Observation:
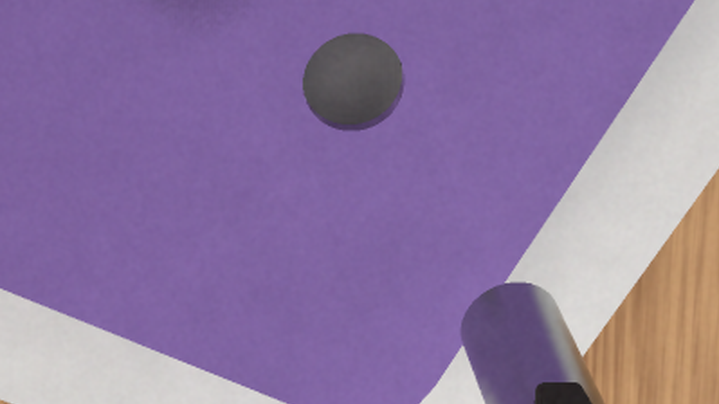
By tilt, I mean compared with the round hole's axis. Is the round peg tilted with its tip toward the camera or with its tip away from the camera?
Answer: It's tilted 3° with its tip toward the camera.

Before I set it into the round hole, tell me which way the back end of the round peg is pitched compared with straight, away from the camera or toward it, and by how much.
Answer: Away from the camera by 3°

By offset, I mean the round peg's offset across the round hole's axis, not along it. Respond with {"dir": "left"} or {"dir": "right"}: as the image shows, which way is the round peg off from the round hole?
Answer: {"dir": "right"}

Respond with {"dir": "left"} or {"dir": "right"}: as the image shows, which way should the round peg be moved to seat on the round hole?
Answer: {"dir": "left"}

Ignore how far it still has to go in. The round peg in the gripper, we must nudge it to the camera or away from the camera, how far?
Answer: To the camera, 21.2 mm.

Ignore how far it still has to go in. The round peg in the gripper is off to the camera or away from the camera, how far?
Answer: Away from the camera, 21.2 mm.

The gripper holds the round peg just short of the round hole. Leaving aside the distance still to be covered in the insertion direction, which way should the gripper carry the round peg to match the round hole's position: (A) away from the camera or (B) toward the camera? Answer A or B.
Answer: B
